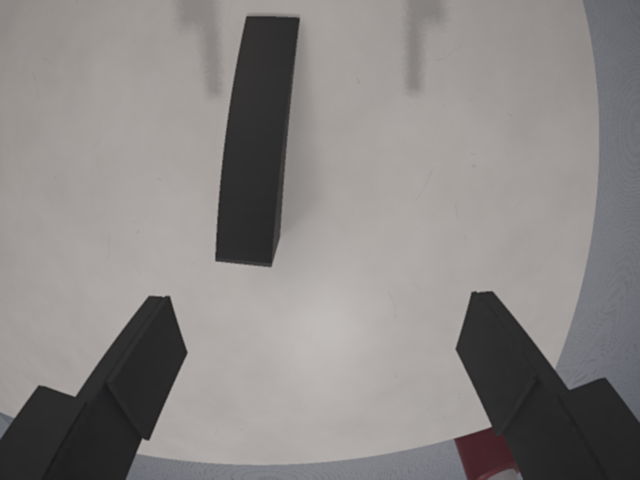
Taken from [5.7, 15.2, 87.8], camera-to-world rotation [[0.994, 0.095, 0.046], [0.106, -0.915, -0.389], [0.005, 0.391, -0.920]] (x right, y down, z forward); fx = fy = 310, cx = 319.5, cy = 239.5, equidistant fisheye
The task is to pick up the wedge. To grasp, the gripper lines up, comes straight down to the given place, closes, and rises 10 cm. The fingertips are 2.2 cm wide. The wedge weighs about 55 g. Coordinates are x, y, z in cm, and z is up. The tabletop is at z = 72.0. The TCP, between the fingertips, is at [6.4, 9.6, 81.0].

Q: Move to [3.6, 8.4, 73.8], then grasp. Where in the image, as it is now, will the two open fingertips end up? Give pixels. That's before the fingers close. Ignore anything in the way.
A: [185, 250] and [348, 249]

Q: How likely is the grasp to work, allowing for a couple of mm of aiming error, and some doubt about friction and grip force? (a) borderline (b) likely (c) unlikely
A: b
